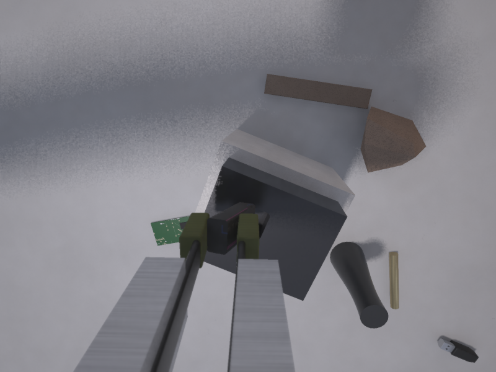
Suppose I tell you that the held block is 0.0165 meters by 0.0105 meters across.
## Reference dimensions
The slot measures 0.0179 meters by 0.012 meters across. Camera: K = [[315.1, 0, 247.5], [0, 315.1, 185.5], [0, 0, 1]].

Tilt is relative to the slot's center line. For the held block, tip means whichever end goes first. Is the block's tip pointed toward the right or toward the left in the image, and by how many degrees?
Toward the right, 16°
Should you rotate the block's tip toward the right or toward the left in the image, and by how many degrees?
Toward the left, 16°
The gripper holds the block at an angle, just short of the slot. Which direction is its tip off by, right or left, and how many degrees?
Right, 16 degrees
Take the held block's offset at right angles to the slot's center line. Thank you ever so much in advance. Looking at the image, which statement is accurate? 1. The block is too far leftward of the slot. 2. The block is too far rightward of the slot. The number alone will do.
1
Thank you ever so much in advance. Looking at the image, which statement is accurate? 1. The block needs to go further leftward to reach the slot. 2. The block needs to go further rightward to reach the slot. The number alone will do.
2
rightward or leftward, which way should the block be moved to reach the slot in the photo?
rightward
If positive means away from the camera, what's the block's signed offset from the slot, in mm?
-4.3 mm
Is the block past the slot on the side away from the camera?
No
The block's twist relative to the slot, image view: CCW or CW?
CCW
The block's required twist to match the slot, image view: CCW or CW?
CW
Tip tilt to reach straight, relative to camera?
3° toward the camera.
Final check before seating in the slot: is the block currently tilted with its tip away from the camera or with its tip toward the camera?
It is tilted with its tip 3° away from the camera.
